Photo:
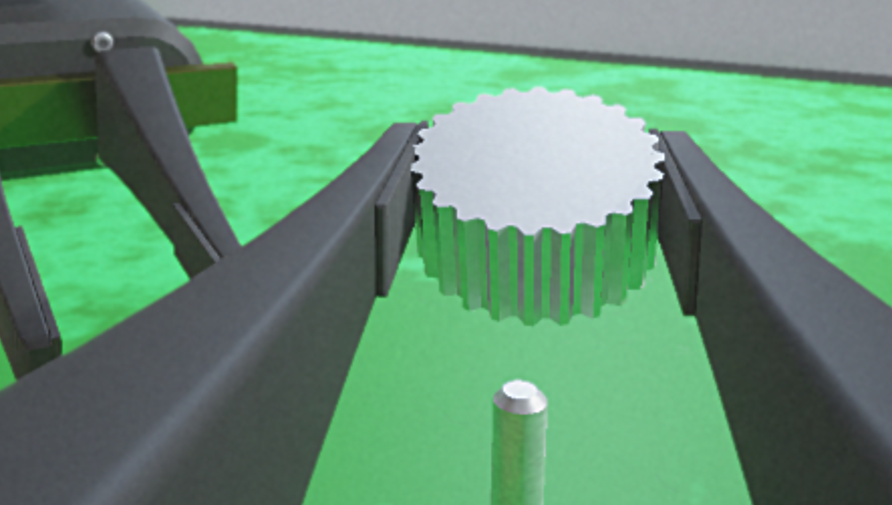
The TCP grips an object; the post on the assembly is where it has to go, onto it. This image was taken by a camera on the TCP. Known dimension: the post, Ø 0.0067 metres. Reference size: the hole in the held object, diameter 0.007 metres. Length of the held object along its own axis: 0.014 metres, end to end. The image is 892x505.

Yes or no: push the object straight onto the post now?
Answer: No. Swing the object's rear end 20° away from the camera, pivoting on its bottom. Move the object 1 mm left and 13 mm towards the camera. Then slide it straight on.
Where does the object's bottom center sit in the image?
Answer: [534, 240]
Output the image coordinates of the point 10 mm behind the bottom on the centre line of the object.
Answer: [534, 179]
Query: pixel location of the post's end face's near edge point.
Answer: [519, 398]
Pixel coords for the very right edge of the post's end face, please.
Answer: [536, 391]
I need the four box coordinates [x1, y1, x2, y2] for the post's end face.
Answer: [503, 381, 536, 398]
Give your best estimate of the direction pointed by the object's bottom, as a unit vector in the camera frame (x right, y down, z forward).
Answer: [0.08, 0.85, 0.52]
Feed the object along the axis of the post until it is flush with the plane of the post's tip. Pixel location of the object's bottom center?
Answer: [531, 342]
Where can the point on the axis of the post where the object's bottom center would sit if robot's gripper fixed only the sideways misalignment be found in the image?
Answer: [523, 277]
